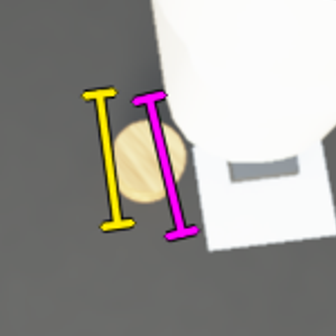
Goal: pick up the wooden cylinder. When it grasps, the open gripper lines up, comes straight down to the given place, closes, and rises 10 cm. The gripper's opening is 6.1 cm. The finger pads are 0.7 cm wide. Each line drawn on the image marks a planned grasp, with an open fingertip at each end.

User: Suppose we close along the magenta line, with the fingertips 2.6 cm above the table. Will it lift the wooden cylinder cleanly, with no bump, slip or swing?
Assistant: No.
